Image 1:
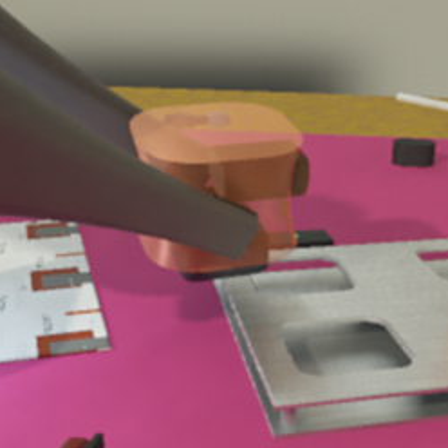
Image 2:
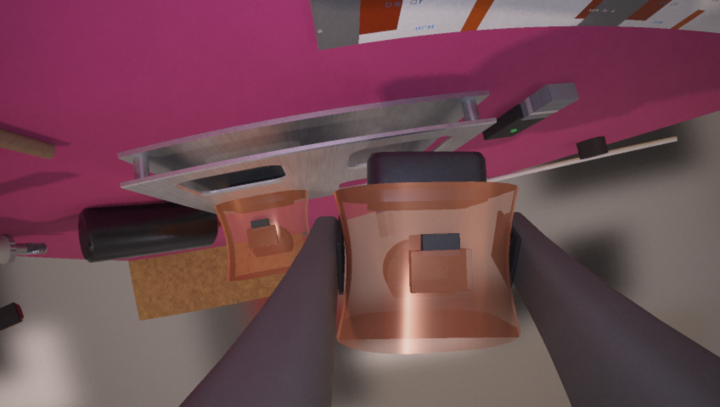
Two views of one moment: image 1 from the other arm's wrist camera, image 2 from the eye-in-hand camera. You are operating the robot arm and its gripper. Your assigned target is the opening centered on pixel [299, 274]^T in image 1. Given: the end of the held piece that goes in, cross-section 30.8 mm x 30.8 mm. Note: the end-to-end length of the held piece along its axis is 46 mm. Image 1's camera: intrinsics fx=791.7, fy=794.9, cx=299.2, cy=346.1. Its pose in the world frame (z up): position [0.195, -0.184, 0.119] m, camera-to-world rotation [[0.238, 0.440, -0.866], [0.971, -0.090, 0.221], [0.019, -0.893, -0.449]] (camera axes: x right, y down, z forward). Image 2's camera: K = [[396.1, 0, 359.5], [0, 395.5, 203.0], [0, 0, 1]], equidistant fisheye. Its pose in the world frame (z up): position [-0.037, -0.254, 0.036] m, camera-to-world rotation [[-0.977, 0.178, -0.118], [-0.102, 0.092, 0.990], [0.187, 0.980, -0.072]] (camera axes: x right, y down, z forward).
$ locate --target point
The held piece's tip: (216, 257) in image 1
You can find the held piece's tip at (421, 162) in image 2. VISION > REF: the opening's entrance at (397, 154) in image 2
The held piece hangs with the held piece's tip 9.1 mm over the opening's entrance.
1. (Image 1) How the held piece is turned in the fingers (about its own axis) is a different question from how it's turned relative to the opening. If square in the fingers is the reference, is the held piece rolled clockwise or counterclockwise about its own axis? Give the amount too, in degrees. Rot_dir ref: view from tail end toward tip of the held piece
counterclockwise, 1°
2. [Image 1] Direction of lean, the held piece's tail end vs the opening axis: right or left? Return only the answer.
right
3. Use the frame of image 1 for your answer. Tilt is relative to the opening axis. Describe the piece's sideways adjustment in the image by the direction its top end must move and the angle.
Left, 2°
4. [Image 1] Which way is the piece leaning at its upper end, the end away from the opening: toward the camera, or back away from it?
Toward the camera
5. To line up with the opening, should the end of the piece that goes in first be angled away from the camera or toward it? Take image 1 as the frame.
toward
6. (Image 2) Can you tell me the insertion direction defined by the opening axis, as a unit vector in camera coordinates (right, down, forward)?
[-0.19, -0.98, 0.07]
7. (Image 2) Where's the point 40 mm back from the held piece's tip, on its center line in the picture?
(424, 304)
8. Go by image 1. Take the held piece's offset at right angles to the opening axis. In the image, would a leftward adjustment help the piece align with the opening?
No
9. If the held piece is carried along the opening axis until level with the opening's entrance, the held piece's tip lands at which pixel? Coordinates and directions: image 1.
(217, 281)
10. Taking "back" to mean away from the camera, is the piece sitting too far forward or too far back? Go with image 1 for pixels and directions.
too far forward
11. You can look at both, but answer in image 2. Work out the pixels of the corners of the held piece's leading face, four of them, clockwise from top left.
(369, 151), (485, 151), (459, 170), (368, 172)
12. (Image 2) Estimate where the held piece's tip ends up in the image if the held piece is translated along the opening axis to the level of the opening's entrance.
(414, 132)
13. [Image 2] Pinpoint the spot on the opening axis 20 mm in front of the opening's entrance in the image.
(408, 208)
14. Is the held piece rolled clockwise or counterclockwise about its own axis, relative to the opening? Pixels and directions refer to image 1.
counterclockwise
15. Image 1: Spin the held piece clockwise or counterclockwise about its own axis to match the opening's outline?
clockwise
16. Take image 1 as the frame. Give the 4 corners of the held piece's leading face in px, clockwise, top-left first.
(166, 242), (244, 233), (268, 272), (185, 283)
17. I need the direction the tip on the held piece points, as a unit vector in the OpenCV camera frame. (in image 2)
[-0.02, -1.00, 0.09]
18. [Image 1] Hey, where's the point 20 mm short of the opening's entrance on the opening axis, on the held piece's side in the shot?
(300, 221)
